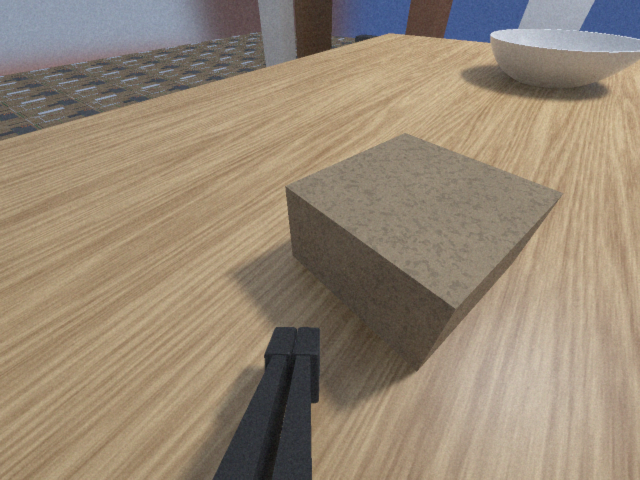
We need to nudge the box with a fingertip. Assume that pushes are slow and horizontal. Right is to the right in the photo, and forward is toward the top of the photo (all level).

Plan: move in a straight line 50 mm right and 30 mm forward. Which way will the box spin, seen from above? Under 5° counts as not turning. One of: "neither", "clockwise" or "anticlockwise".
anticlockwise

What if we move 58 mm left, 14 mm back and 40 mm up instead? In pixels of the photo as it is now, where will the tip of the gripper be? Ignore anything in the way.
(48, 333)

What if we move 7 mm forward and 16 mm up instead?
(295, 308)
